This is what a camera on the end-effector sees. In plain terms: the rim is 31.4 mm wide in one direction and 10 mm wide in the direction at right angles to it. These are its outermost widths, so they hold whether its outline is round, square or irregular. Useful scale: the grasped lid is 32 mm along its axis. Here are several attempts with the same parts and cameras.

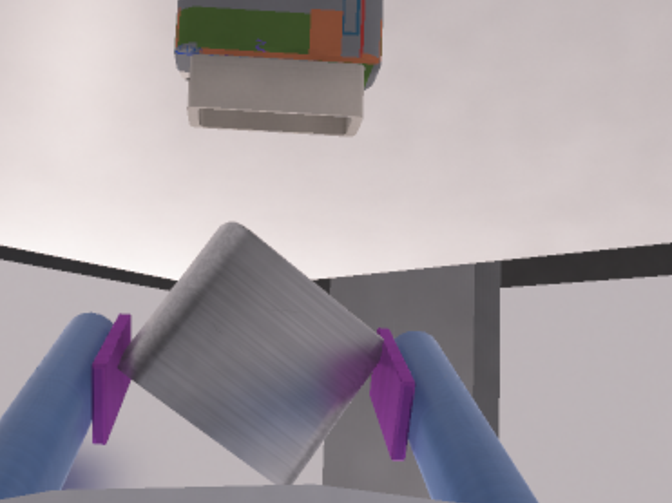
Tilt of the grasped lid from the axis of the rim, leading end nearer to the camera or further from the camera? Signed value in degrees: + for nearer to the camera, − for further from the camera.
-3
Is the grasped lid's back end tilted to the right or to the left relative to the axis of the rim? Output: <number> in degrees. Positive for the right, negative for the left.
-33
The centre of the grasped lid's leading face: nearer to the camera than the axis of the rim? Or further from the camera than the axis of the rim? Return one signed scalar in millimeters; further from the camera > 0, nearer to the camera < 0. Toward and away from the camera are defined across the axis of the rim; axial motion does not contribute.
4.9
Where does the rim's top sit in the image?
(273,122)
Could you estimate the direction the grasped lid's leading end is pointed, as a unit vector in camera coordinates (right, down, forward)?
[0.59, -0.79, 0.14]

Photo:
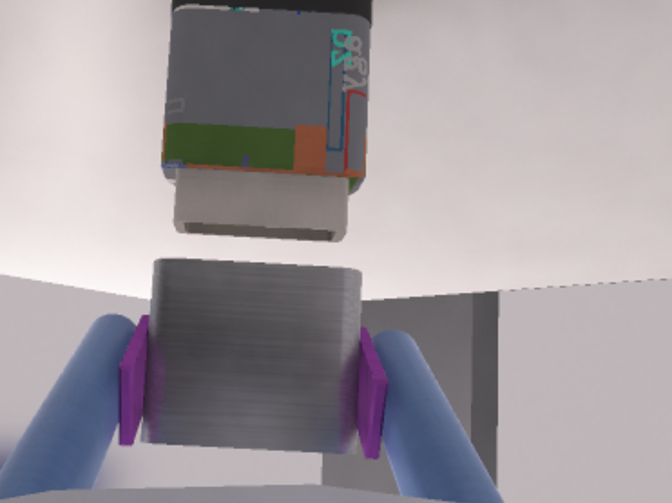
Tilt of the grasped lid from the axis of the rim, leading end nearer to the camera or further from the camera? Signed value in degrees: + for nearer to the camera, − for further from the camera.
0
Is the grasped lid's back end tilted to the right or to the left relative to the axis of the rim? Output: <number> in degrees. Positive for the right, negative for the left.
0
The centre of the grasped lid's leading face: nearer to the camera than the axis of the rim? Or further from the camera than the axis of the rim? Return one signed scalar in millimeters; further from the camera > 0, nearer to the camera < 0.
0.0
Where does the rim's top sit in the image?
(259,231)
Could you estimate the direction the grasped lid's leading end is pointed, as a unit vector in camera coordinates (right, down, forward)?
[0.05, -0.99, 0.14]

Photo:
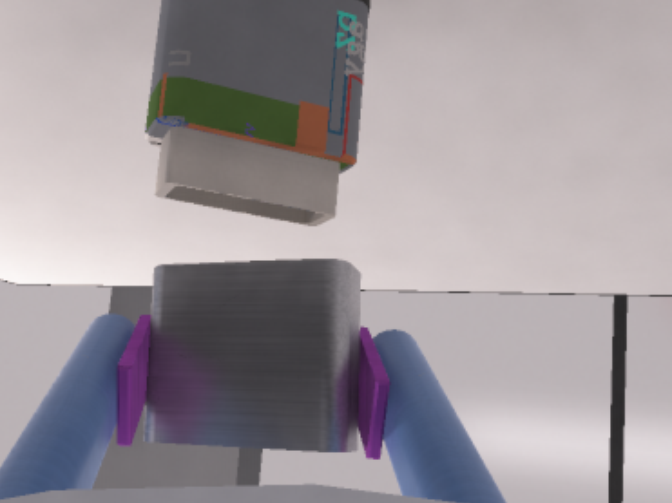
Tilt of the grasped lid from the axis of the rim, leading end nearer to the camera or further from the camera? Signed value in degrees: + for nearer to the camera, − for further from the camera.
-1
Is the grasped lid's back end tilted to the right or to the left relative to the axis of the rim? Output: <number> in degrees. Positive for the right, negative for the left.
3
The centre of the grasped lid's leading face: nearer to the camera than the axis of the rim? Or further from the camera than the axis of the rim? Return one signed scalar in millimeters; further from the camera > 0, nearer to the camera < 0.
6.7
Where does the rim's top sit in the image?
(246,206)
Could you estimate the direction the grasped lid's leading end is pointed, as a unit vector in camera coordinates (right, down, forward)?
[0.04, -0.99, 0.15]

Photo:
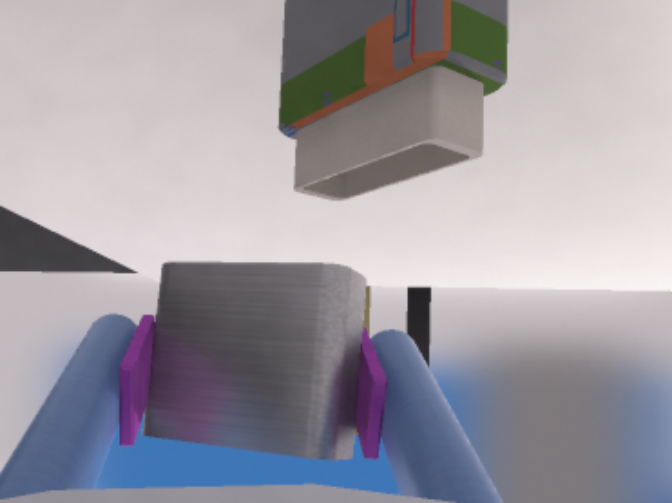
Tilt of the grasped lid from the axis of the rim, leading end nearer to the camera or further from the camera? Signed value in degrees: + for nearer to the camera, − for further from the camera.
0
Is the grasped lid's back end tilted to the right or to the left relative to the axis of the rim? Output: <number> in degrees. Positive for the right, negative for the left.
-3
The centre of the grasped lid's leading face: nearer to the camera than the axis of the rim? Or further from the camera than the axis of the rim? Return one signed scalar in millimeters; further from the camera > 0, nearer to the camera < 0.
26.3
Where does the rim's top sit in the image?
(379,174)
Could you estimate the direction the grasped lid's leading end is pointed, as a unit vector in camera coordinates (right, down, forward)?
[0.10, -0.99, 0.13]

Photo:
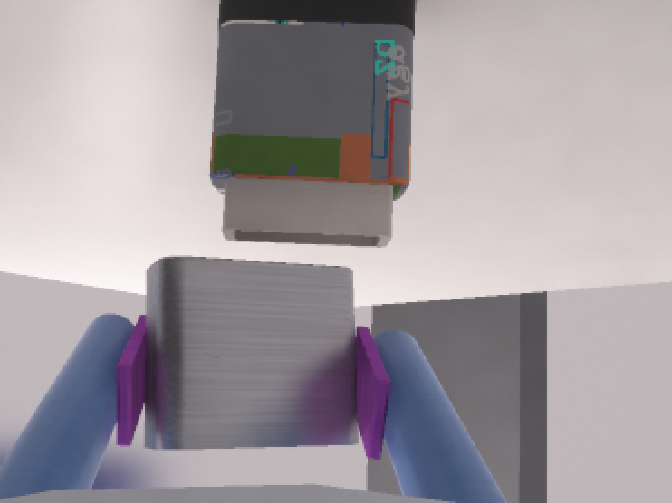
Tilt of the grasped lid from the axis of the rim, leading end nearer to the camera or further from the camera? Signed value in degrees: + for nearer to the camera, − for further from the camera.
-1
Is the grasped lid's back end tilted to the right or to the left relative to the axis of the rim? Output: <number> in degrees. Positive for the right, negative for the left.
4
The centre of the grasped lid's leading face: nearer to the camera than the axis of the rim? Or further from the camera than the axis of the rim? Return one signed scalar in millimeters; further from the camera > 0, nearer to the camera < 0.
-3.6
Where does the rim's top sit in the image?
(305,238)
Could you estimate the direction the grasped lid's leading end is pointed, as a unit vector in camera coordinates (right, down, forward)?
[-0.01, -0.99, 0.15]

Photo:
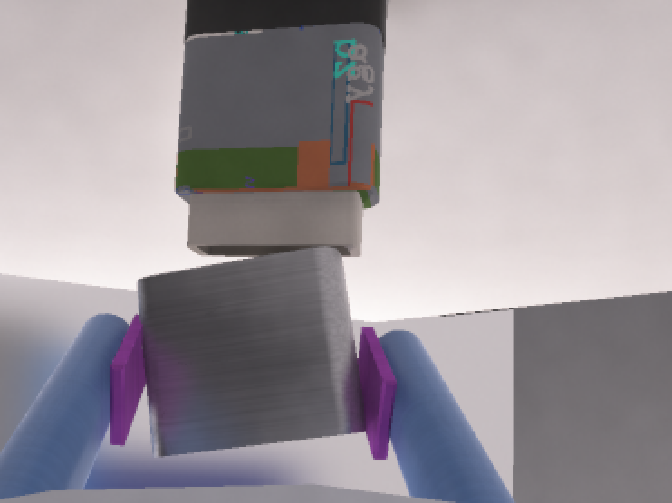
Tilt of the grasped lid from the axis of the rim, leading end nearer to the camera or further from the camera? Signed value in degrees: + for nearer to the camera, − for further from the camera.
-2
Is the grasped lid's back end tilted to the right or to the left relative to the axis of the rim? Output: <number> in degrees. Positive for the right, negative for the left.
10
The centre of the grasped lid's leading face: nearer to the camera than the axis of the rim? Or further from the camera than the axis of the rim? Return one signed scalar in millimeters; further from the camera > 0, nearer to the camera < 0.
0.5
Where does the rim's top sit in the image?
(273,251)
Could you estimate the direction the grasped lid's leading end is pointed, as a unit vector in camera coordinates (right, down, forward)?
[-0.12, -0.98, 0.18]

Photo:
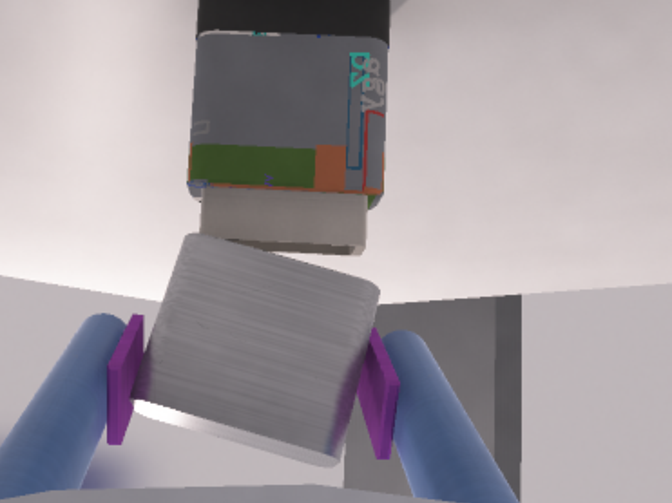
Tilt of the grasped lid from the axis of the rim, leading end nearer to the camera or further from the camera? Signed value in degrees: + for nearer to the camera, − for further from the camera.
-12
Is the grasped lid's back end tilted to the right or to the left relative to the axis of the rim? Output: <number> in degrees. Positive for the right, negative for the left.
-12
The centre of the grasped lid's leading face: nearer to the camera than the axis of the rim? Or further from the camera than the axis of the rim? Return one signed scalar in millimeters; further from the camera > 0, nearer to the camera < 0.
-2.6
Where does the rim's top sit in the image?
(281,247)
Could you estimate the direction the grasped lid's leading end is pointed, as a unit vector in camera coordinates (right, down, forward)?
[0.27, -0.91, 0.33]

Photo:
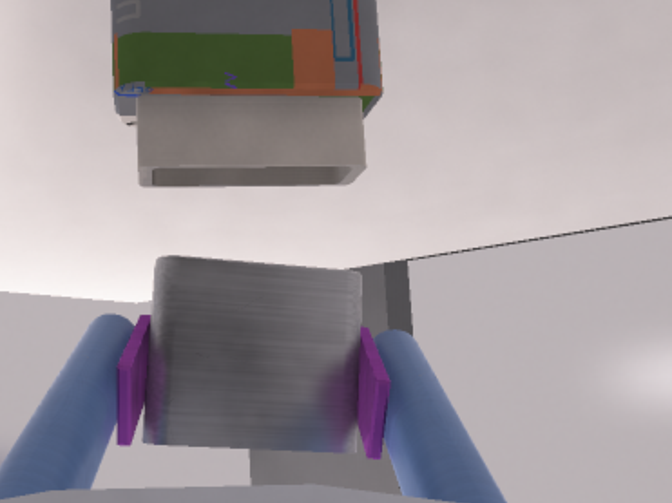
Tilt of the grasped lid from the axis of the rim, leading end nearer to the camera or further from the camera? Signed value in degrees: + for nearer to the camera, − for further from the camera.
-1
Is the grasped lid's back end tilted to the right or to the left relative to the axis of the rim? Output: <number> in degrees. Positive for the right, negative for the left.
-6
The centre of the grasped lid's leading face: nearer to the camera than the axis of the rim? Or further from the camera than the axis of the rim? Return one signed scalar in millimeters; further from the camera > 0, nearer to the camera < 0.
32.3
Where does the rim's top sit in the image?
(251,176)
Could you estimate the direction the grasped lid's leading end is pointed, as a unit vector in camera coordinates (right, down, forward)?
[0.05, -0.99, 0.14]
